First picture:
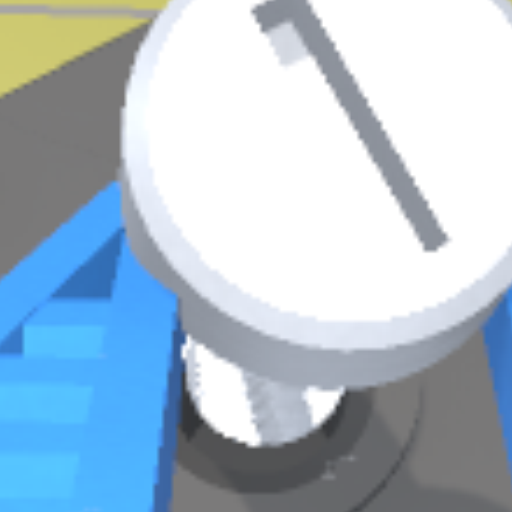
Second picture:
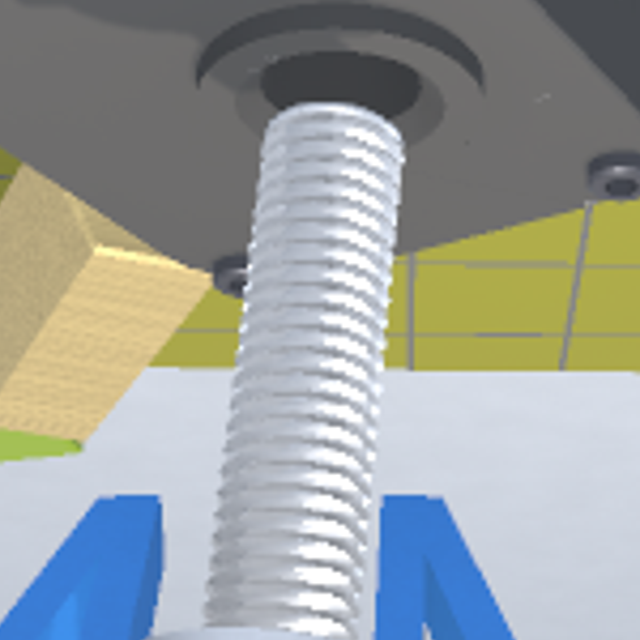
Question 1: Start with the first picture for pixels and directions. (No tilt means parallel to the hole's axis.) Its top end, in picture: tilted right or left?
right
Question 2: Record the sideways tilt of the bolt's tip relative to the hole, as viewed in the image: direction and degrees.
Left, 4°
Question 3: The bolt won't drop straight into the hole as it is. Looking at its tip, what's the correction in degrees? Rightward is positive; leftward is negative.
+4°
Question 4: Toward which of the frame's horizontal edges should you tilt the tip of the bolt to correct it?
Toward the bottom edge
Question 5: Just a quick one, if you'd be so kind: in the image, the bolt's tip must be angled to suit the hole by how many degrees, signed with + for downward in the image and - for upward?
+3°
